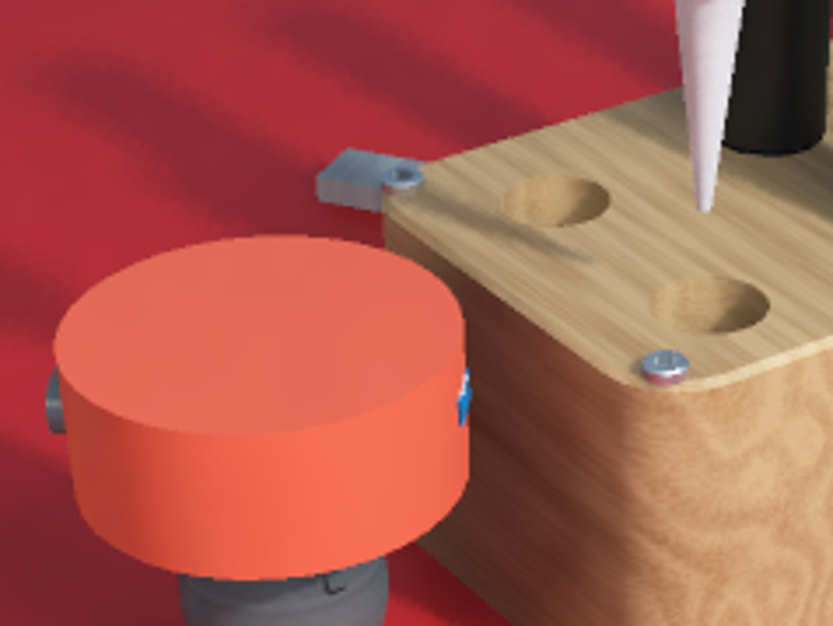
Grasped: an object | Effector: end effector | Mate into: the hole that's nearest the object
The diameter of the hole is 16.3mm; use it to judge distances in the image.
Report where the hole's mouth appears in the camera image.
(708, 305)
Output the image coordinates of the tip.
(703, 207)
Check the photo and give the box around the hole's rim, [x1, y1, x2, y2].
[648, 276, 769, 334]
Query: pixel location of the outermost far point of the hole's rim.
(709, 276)
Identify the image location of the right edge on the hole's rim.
(769, 305)
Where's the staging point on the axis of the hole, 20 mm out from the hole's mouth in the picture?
(710, 167)
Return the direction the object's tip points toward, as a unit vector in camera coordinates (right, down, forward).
[0.01, 0.68, 0.73]
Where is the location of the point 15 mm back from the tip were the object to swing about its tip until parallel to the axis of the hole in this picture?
(704, 99)
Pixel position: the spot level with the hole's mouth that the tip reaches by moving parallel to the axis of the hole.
(702, 313)
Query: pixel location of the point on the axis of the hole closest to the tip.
(709, 199)
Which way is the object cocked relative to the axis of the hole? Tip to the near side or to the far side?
far side
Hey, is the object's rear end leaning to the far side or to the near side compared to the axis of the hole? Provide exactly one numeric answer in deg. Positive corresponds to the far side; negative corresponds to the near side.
-8
